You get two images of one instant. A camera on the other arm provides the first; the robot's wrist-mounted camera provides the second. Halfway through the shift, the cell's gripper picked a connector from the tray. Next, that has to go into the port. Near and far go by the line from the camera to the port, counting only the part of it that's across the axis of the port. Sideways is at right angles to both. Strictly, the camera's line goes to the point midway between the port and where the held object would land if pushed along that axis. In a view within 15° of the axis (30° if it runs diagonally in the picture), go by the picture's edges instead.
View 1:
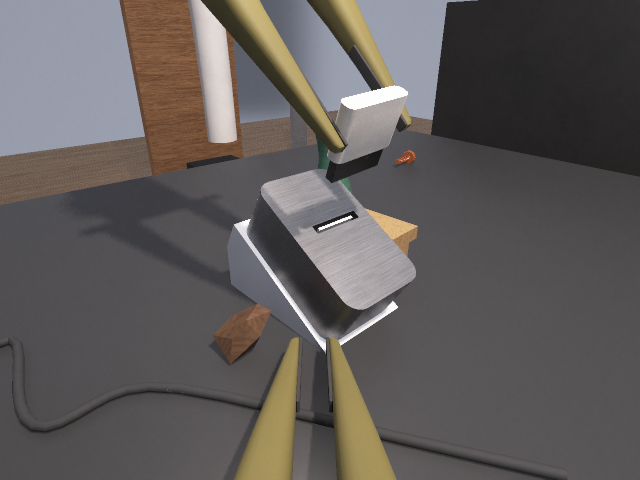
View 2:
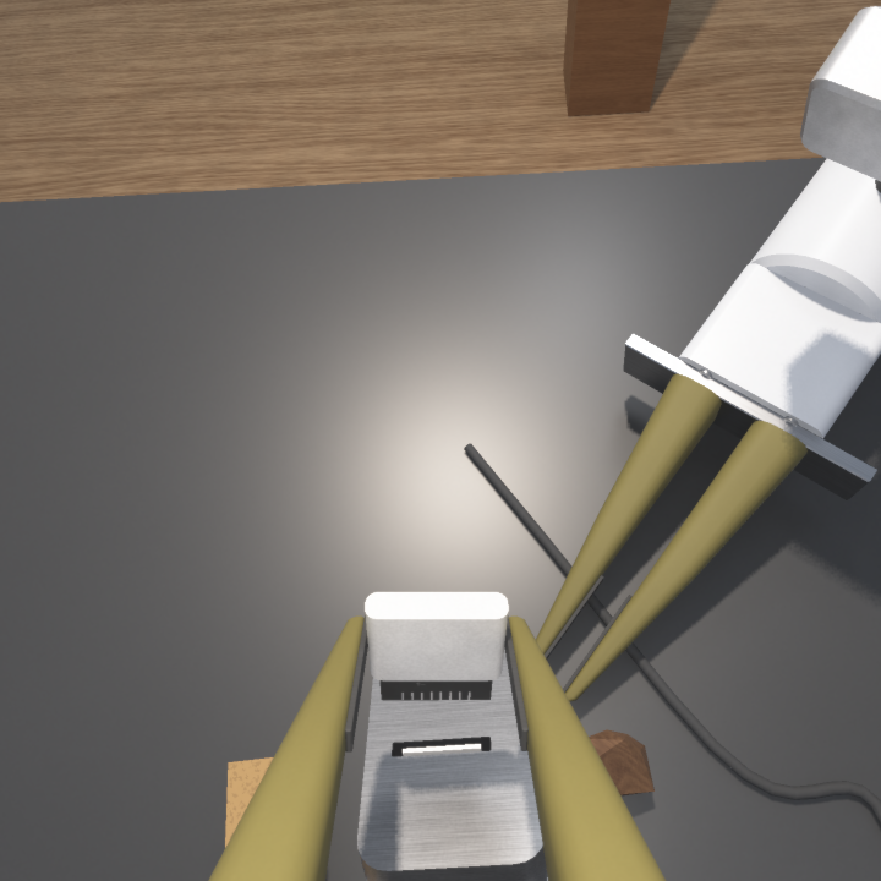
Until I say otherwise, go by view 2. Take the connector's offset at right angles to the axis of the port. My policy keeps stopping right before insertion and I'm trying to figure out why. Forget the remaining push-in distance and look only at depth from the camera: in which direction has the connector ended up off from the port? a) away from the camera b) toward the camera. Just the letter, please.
b
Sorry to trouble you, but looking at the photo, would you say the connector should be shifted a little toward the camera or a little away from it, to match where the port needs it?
away
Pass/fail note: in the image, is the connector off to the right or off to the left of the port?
Off to the right
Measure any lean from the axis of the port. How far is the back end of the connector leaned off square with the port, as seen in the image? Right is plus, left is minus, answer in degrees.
5°
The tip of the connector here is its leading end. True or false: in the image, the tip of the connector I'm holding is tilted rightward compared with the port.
False
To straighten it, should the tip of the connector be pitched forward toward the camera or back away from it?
The tip should be pitched forward toward the camera.
